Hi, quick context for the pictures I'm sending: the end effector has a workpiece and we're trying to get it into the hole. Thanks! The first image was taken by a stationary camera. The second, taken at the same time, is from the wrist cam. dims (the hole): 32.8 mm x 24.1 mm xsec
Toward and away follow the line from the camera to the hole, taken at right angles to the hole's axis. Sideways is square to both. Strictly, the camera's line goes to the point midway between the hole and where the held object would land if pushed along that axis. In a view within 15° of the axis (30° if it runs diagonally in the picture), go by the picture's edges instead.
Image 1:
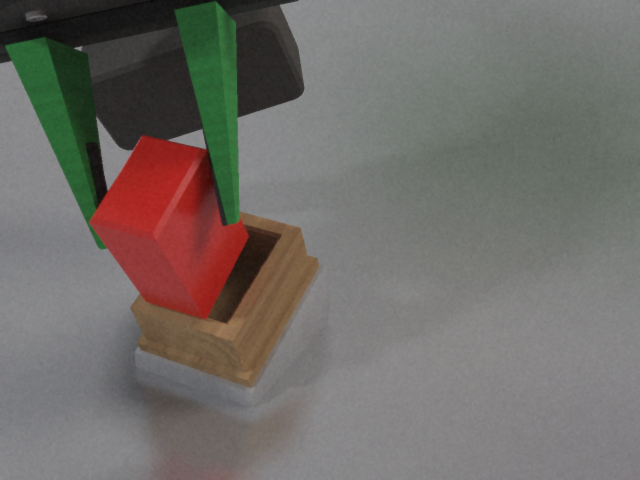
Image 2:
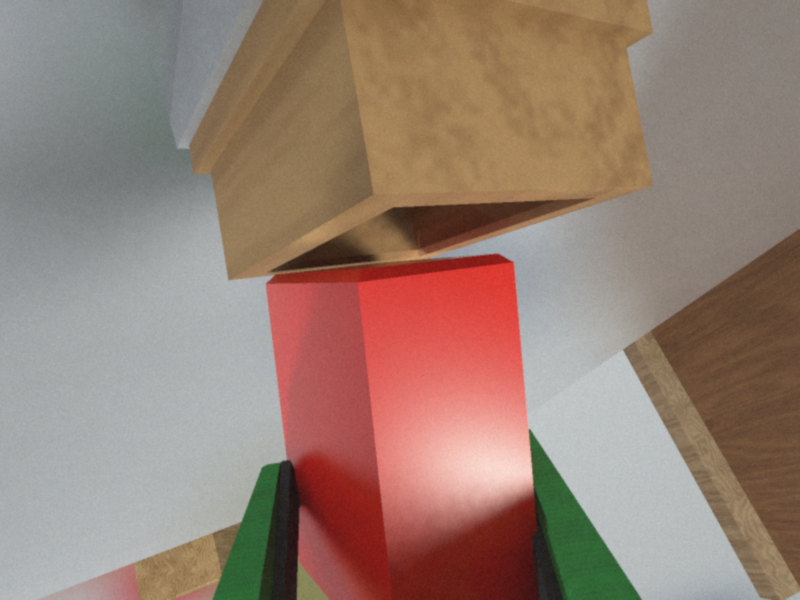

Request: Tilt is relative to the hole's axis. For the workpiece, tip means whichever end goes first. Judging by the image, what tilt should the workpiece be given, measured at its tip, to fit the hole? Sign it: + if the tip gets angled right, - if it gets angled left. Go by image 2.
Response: -4°
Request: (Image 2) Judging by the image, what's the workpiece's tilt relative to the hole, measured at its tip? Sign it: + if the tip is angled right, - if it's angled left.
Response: 4°
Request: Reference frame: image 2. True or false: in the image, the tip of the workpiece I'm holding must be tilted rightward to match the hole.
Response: False
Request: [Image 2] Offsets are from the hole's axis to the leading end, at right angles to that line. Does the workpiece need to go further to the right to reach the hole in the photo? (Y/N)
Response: Y
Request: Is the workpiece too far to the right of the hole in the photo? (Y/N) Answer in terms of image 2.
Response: N
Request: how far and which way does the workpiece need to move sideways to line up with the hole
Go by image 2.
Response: 4.9 mm right
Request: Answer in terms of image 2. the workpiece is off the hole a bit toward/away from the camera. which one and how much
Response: away, 2.0 mm
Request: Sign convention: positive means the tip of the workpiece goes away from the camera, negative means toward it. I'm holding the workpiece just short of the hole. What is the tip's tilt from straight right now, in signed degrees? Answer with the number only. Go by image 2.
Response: -7
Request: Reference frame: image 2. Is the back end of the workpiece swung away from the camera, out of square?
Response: Yes
